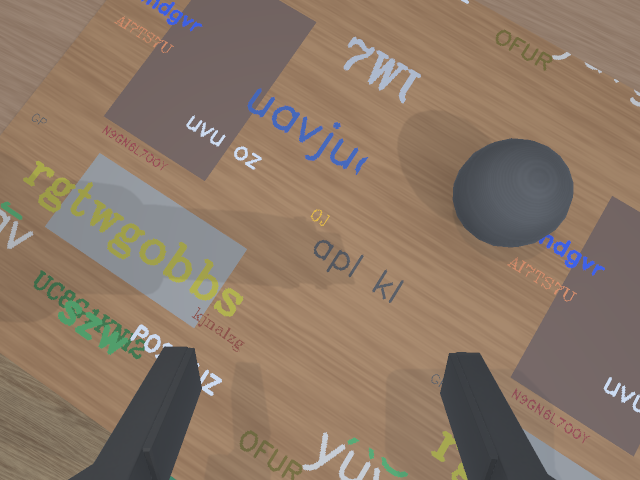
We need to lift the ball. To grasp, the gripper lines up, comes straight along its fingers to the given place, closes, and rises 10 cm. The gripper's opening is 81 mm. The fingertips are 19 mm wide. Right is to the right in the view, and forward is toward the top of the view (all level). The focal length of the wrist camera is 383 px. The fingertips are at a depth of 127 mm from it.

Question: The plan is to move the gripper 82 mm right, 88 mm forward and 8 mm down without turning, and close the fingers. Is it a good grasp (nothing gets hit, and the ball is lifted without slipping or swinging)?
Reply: No
